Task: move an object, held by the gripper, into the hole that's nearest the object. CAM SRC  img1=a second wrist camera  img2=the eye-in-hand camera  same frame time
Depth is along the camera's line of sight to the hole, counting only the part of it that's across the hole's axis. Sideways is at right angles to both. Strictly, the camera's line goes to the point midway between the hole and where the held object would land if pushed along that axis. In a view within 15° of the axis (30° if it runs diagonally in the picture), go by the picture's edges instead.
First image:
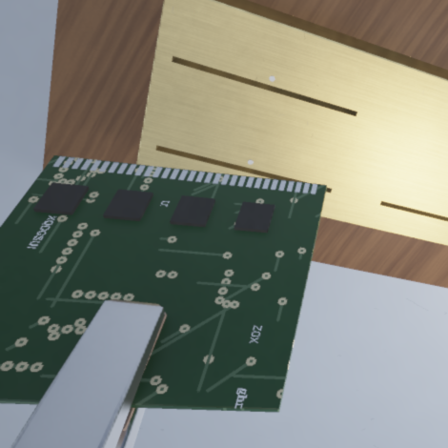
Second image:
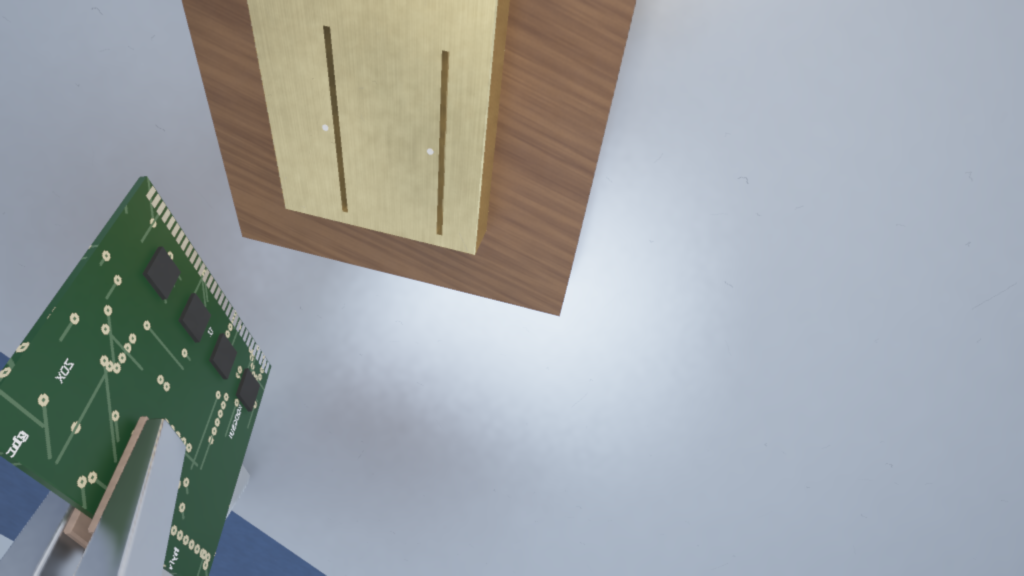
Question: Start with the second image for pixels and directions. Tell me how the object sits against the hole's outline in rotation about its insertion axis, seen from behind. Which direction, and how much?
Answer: Counterclockwise, 13 degrees
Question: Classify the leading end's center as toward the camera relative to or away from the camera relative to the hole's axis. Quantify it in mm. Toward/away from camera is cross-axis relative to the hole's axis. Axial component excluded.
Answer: away, 5.7 mm
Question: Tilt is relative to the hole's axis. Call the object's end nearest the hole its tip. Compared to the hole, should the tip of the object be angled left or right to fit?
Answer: Right.
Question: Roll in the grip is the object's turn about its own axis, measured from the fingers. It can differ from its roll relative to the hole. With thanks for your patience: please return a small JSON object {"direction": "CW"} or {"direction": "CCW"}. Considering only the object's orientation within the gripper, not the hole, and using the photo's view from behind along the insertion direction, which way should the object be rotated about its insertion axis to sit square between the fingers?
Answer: {"direction": "CW"}
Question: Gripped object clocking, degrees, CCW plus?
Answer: +5°
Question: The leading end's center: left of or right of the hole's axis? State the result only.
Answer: right
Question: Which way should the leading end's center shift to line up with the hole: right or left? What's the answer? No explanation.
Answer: left
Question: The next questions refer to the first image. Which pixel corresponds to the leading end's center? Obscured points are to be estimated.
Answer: (197, 172)
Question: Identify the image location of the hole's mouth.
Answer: (269, 88)
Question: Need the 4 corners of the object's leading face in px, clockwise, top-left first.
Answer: (59, 155), (322, 183), (322, 188), (61, 160)
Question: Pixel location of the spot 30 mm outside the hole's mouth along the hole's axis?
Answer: (256, 119)
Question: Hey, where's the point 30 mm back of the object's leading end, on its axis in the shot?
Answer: (153, 266)
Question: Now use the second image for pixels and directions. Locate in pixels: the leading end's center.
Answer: (216, 285)
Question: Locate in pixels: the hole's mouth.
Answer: (336, 129)
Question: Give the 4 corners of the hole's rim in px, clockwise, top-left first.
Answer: (323, 27), (330, 28), (348, 211), (342, 210)
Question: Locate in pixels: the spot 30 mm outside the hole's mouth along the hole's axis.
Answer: (289, 176)
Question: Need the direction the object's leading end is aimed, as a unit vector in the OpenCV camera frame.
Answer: [-0.06, -0.70, 0.71]
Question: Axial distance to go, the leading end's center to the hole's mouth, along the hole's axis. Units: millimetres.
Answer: 69.6 mm
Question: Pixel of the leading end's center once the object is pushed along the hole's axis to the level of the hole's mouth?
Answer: (342, 153)
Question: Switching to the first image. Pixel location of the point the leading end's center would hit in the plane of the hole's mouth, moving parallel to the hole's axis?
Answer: (245, 83)
